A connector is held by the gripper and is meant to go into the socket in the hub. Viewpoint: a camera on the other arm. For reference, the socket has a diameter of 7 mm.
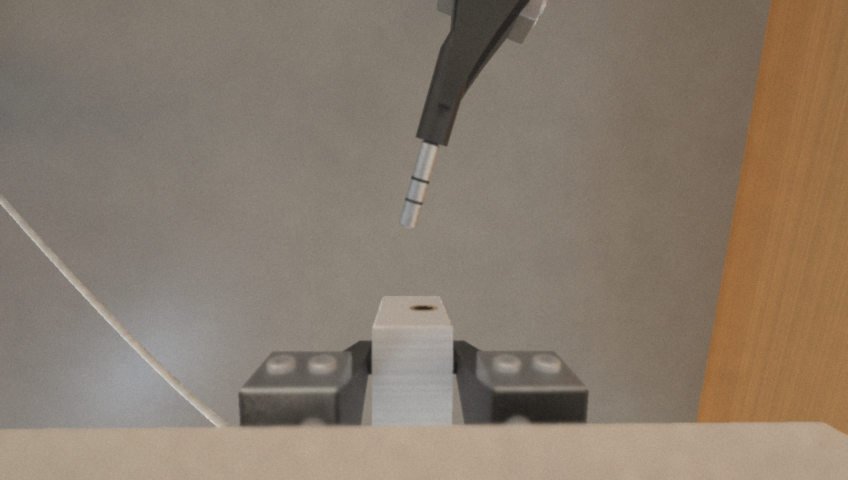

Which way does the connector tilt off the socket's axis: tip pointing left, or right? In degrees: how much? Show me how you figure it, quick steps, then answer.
Tip at (406, 226)
30 mm back along its center line: (431, 141)
If it were straight, that would be at (407, 140)
The difference has a component of 24.1 px right
At about 2.95 px/mm, that's 24.1 / 2.95 = 8.2 mm
Its rear end leans asin(8.2 / 30) = 16° that way, so its tip points left
Answer: left, 16°
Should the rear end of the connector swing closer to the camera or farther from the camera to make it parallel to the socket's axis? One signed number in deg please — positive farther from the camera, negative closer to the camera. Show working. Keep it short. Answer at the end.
If it were straight, the connector would be seen about 89° from end-on
It's seen about 79° from end-on
Its rear end leans 89 - 79 = 10° closer to the camera, so its tip points farther from the camera
Answer: 10
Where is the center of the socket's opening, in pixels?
(423, 308)
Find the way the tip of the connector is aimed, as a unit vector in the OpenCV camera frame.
[-0.28, 0.94, 0.22]
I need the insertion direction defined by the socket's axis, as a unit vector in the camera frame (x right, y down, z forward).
[-0.01, 1.00, 0.05]
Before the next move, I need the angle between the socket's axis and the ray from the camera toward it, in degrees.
77°
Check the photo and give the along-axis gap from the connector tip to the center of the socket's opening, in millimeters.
28.6 mm
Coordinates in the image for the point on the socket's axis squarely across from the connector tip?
(424, 227)
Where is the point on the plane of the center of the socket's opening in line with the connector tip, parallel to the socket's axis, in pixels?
(406, 308)
